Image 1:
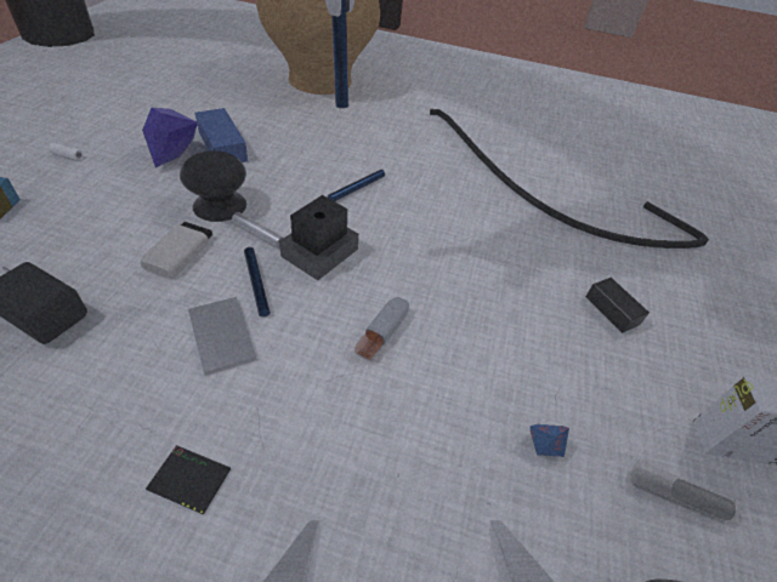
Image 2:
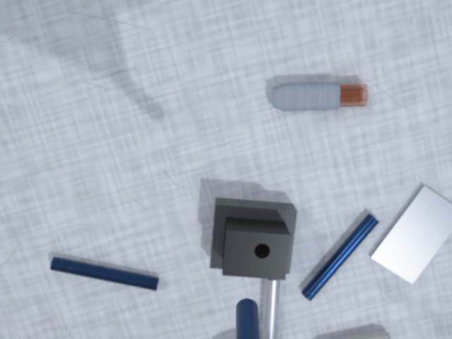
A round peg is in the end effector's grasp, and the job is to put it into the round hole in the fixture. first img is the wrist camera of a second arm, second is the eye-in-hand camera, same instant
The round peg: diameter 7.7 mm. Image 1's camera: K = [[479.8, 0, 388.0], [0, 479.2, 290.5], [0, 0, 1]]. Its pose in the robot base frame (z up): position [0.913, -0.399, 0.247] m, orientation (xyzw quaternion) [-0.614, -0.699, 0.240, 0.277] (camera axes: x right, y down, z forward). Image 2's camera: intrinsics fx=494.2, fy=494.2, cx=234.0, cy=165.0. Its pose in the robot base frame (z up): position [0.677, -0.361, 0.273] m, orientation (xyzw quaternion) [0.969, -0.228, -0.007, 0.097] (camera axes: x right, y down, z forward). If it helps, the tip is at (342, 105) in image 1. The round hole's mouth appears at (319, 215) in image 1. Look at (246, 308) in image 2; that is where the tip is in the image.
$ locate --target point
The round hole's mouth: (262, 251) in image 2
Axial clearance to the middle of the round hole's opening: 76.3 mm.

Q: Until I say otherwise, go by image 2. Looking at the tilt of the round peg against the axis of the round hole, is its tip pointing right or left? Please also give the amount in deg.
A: Right, 3°
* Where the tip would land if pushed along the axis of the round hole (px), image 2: (238, 235)
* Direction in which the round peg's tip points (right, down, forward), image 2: [0.00, -0.28, 0.96]

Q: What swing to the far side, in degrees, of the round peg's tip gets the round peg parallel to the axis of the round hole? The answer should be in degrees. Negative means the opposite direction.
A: 5

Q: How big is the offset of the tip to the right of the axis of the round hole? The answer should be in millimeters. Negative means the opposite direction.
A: -10.3
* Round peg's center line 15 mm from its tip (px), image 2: (248, 334)

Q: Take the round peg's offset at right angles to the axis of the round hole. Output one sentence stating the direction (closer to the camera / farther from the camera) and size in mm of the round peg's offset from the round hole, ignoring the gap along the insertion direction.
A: The round peg is 10.2 mm closer to the camera.

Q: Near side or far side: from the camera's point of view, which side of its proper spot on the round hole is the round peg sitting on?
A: Near side
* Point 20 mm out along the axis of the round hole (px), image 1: (319, 191)
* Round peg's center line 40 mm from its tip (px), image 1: (339, 29)
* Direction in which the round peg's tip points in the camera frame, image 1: [-0.03, 0.73, 0.68]
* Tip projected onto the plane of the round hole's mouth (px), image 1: (339, 211)
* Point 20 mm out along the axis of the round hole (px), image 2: (265, 266)
